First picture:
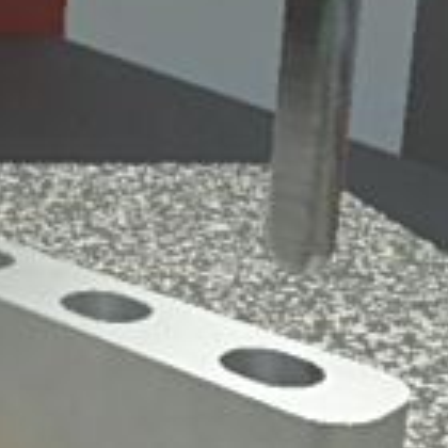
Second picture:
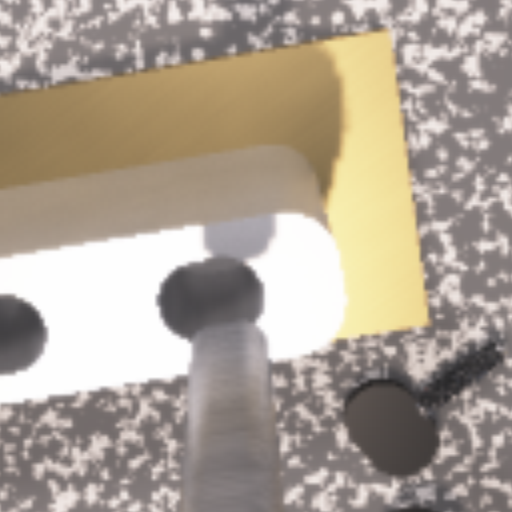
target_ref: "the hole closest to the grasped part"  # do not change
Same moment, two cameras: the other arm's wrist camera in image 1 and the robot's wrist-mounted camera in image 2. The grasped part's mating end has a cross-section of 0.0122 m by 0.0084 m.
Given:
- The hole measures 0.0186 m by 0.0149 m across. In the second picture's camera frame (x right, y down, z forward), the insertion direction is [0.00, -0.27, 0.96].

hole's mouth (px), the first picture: (271, 367)
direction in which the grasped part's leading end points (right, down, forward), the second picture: [-0.01, -0.27, 0.96]
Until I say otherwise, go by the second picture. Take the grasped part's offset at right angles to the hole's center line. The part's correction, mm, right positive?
-2.9 mm
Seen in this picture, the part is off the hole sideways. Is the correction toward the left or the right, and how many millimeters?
Toward the left, 2.9 mm
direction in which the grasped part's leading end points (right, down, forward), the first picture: [-0.06, 0.97, 0.22]
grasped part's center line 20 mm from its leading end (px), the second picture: (230, 395)
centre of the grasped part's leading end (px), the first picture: (297, 268)
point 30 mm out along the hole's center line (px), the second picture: (209, 376)
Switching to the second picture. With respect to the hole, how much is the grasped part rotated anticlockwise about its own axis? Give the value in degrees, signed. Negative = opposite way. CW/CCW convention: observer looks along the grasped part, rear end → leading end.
0
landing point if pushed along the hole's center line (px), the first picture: (287, 372)
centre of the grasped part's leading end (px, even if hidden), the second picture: (229, 338)
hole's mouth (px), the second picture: (211, 300)
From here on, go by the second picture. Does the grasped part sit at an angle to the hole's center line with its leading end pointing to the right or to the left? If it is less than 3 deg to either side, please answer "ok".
ok
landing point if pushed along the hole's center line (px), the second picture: (228, 296)
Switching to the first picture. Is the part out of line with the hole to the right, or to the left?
right
